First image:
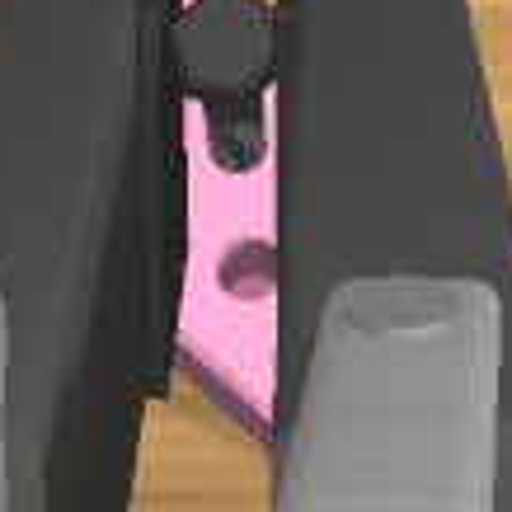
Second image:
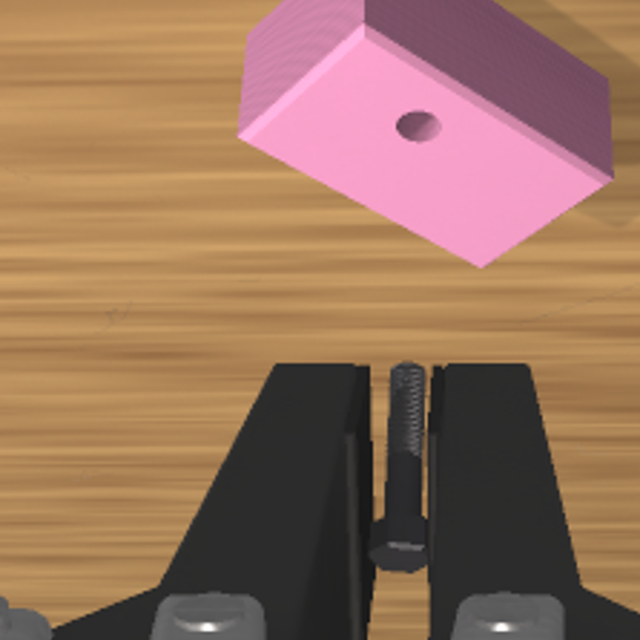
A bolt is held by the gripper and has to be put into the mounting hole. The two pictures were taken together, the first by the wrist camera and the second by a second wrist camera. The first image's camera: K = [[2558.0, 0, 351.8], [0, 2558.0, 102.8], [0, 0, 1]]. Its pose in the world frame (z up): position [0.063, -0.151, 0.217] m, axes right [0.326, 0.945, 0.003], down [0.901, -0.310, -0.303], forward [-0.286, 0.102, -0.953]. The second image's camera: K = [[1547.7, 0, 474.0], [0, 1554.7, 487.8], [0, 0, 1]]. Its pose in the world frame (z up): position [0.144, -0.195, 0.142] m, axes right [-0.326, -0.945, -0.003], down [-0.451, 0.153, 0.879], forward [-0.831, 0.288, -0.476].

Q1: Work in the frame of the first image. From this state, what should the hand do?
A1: It's lined up and straight, so guide it straight in.
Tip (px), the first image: x=237, y=147
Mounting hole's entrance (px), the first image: x=248, y=268
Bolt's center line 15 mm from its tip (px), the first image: x=230, y=77
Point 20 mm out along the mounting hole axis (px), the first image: x=238, y=202
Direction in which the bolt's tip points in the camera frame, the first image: [-0.01, 0.30, 0.95]
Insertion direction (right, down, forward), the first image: [0.00, 0.30, 0.95]
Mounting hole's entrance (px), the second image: x=418, y=126
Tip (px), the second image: x=408, y=371
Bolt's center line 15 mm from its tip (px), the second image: x=403, y=494
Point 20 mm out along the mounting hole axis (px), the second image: x=415, y=264
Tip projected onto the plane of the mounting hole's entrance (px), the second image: x=414, y=126
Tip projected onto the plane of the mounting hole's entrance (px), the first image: x=254, y=269
